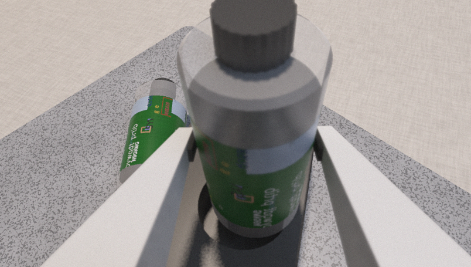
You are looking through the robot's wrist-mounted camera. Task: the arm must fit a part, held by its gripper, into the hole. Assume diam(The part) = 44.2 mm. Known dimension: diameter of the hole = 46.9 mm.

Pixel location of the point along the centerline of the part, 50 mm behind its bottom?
(254, 139)
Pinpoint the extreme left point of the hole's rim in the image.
(197, 204)
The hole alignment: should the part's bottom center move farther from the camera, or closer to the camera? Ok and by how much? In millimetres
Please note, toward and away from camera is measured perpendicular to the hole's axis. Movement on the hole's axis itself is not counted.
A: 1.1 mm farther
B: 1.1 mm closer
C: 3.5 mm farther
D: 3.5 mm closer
D
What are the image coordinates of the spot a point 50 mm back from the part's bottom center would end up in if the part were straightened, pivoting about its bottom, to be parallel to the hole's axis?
(254, 139)
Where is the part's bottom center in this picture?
(254, 196)
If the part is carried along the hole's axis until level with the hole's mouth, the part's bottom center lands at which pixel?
(254, 196)
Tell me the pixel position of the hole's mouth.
(243, 203)
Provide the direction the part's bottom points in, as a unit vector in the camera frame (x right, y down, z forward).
[0.06, 0.59, 0.80]
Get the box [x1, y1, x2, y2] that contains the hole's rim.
[197, 163, 290, 249]
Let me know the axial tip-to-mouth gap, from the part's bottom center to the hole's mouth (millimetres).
0.2 mm
